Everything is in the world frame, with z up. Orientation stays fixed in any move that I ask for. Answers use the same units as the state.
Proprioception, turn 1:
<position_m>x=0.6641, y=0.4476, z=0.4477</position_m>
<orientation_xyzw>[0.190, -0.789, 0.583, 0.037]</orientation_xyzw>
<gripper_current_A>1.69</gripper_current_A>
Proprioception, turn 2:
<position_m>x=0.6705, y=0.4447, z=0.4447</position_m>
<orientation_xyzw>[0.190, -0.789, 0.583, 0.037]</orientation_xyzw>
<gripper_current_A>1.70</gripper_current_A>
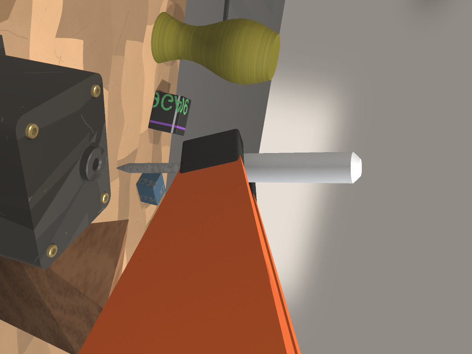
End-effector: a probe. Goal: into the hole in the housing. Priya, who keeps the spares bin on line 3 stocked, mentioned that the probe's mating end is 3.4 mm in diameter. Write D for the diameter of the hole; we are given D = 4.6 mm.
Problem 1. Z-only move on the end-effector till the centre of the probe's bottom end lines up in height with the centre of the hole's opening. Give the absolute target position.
x=0.6705, y=0.4447, z=0.4374
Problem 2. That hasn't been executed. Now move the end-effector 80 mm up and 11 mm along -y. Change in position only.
x=0.0000, y=-0.0110, z=0.0800
